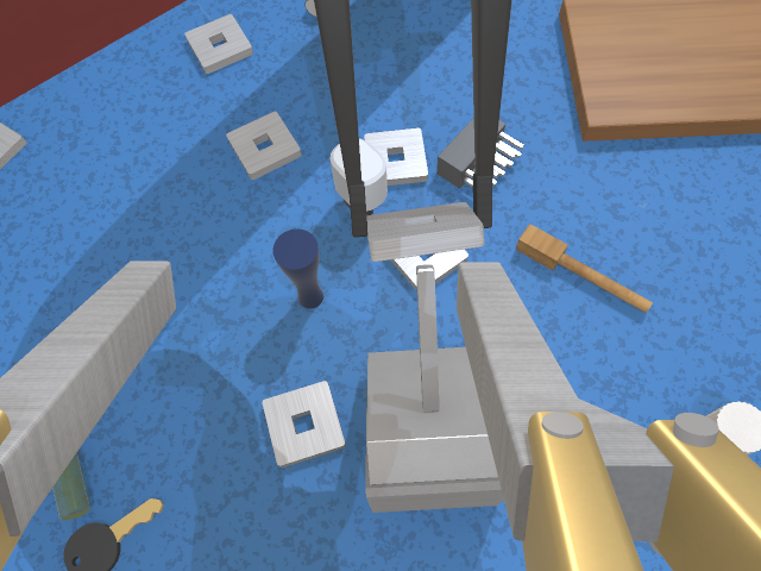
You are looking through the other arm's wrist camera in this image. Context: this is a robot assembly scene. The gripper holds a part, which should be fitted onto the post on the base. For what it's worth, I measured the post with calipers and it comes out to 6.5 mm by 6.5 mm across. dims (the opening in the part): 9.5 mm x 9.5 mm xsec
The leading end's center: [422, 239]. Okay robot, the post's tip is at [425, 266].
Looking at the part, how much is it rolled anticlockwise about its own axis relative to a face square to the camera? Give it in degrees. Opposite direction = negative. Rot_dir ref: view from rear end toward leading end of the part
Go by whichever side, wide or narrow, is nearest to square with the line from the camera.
4
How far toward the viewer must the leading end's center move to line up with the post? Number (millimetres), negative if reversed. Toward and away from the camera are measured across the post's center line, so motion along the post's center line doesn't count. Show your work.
Leading end at [422, 239], post at [425, 266]
Gap along the axis ≈ 19.9 mm
Pushed straight on, it lands at [425, 299]
Its miss has a component of 32.3 px toward the viewer
Scale that way ≈ 0.9 px/mm
Offset = 32.3 / 0.9 = 35.9 mm
Answer: -35.9
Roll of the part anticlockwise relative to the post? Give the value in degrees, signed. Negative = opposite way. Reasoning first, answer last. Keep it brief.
Across its leading end, its midline runs from [370, 247] to [475, 232]
Matched to the post, that would run from [370, 246] to [475, 232]
So it's rolled about 1° anticlockwise
Answer: 1
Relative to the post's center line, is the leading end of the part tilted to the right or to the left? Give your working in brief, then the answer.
Leading end at [422, 239]
10 mm back along its center line: [419, 208]
If it were straight, that would be at [421, 208]
The difference has a component of 2.4 px to the left
At about 3.24 px/mm, that's 2.4 / 3.24 = 0.7 mm
Its rear end leans asin(0.7 / 10) = 4° that way, so its leading end points to the right
Answer: Right
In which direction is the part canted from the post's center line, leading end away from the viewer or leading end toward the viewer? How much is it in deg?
1° away
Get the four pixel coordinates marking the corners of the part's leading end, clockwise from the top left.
[369, 234], [467, 220], [485, 246], [371, 262]
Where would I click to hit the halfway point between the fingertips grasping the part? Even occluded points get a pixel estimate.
[421, 230]
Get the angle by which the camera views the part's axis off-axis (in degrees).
74
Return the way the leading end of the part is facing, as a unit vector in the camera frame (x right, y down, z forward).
[0.14, 0.93, 0.33]
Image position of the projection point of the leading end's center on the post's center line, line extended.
[423, 214]
